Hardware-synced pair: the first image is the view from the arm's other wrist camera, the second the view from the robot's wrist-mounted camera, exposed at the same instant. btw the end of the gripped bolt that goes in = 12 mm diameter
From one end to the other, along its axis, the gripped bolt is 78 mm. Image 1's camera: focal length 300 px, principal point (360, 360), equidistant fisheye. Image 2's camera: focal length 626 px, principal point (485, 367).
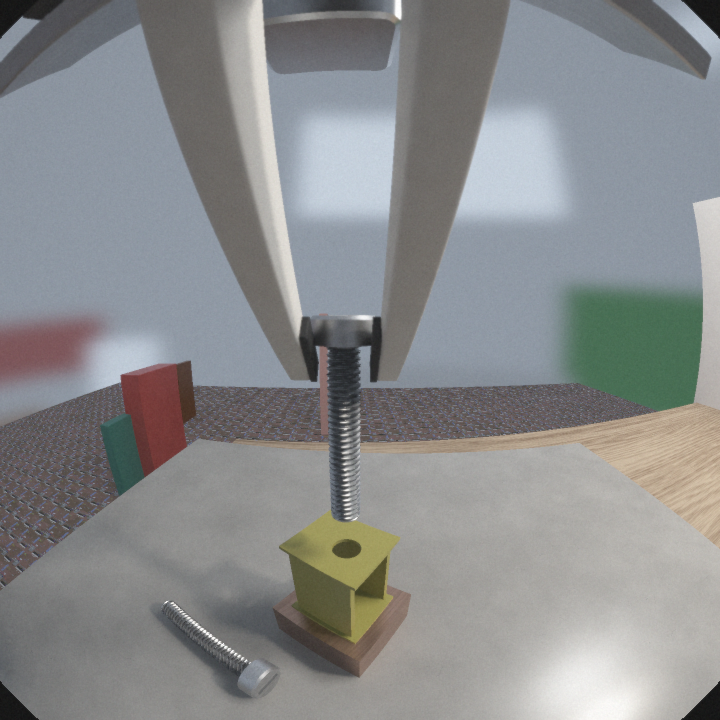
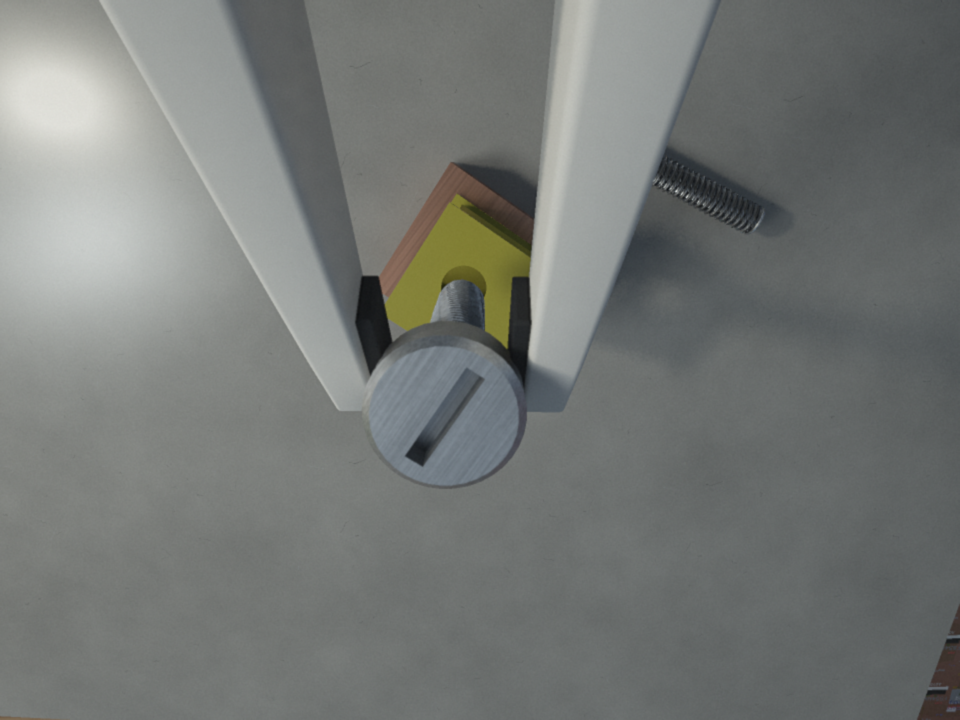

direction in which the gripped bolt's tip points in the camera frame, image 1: [0.00, 0.99, 0.15]
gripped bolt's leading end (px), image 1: (345, 514)
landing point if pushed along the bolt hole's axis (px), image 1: (346, 549)
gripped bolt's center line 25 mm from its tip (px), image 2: (457, 325)
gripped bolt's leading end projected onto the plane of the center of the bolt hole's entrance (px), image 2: (463, 286)
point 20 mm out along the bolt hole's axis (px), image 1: (345, 514)
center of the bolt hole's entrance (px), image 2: (463, 288)
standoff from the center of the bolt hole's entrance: 20.6 mm
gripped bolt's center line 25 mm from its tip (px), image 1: (344, 462)
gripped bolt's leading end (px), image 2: (461, 302)
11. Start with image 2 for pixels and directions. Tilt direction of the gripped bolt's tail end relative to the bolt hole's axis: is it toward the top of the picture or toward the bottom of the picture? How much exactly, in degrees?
1 degree up
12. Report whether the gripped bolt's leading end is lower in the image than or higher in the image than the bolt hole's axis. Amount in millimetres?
0.5 mm higher
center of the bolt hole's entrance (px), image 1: (346, 548)
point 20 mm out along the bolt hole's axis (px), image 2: (461, 303)
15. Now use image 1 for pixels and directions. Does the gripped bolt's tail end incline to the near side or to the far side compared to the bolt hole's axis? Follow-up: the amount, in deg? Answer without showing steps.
1 degree to the near side
